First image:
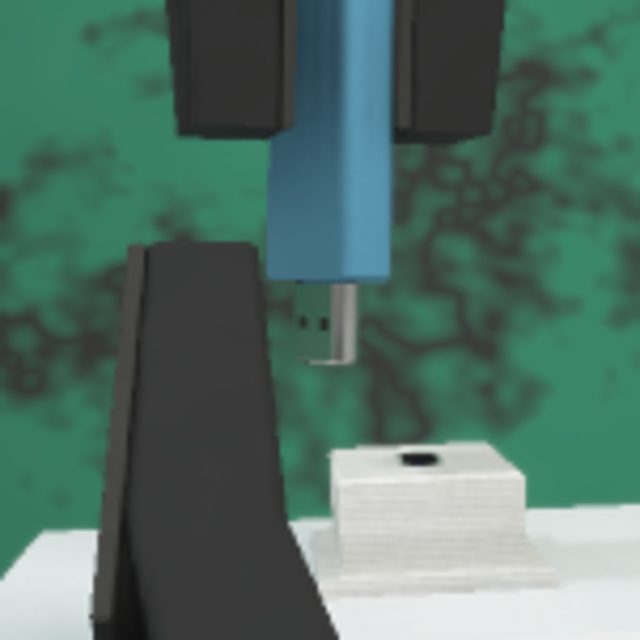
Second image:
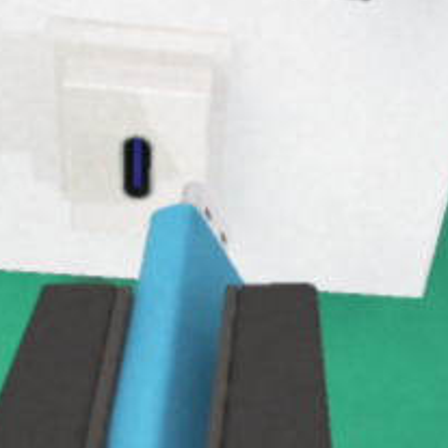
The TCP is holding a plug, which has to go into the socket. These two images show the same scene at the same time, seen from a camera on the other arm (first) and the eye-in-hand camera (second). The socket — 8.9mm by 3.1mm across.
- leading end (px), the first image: (325, 361)
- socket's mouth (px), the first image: (419, 459)
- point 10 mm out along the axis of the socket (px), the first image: (415, 347)
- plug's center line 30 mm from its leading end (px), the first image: (330, 12)
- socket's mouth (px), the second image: (137, 168)
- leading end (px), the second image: (207, 208)
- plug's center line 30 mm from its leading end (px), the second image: (175, 430)
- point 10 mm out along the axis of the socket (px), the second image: (129, 227)
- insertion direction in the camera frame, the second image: [-0.06, -0.75, 0.66]
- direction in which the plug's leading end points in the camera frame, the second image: [0.00, -0.75, 0.66]
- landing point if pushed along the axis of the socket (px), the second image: (210, 153)
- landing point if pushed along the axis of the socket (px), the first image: (329, 467)

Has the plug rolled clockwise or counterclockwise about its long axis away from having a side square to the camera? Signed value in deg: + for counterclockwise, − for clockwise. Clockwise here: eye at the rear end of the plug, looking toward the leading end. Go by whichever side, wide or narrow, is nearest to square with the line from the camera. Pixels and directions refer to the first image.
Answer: +31

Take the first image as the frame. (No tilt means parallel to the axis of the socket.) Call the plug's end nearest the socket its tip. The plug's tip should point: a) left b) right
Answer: b

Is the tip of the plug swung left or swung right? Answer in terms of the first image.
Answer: It's swung left.

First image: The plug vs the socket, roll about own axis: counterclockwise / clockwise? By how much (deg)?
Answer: counterclockwise, 29°

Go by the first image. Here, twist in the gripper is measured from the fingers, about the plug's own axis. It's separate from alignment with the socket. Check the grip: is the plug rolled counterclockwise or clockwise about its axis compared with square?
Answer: counterclockwise

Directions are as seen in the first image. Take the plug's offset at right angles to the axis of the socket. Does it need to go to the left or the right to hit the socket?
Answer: right

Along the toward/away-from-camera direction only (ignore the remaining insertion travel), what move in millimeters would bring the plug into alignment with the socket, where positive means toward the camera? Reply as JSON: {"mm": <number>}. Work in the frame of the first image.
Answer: {"mm": -3.4}
